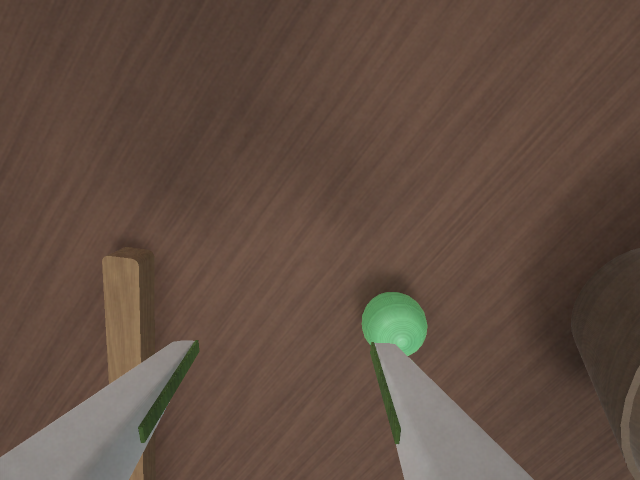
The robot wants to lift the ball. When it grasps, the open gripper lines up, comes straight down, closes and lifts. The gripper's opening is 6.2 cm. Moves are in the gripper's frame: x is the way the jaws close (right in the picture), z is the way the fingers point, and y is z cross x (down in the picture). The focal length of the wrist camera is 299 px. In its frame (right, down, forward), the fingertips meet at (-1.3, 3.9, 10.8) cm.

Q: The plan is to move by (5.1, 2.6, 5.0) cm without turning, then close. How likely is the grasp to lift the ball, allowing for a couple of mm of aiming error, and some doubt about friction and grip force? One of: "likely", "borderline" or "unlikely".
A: borderline

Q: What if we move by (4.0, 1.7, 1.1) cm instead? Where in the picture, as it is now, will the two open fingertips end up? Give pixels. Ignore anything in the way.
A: (311, 365) and (459, 366)

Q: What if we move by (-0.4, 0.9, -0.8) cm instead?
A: (182, 381) and (361, 382)

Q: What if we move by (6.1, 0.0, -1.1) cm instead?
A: (373, 368) and (559, 369)

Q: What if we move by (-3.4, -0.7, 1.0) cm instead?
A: (119, 313) and (279, 315)
